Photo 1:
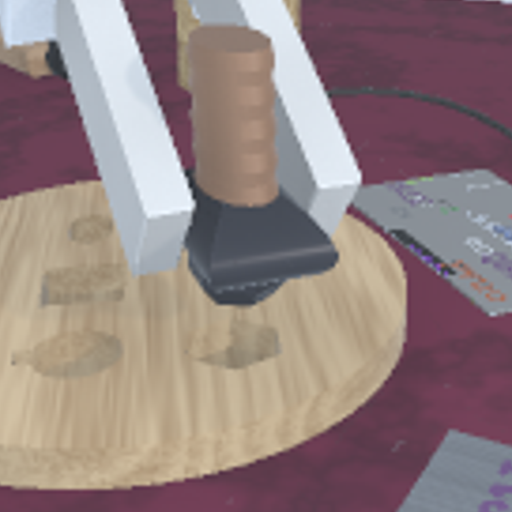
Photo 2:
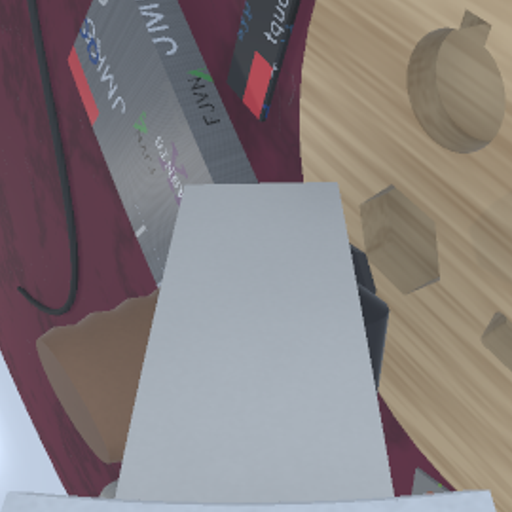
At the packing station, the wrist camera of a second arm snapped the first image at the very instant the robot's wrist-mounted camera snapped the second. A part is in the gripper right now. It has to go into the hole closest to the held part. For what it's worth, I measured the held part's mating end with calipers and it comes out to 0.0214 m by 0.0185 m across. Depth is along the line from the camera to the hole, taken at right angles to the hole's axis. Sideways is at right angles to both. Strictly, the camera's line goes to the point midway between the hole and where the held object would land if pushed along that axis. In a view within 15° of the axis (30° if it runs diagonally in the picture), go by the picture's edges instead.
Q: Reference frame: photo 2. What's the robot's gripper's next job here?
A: Twist the part 13.7° clockwise, as seen from its rear end. Move the part 1 mm toward the top of the picture and 2 mm nearer to the camera. Then guide it straight in.
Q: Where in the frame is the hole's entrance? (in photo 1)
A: (233,342)
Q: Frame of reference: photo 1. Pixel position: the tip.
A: (240,293)
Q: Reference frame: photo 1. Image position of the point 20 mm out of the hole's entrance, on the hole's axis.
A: (229,258)
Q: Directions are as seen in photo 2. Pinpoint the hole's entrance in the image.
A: (398,241)
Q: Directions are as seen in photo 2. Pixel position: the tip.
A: (350,271)
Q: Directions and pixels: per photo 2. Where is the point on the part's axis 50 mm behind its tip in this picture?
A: (96,387)
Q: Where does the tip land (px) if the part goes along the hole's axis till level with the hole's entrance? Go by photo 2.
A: (396,249)
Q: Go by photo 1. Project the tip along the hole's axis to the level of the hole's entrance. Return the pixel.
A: (241,341)
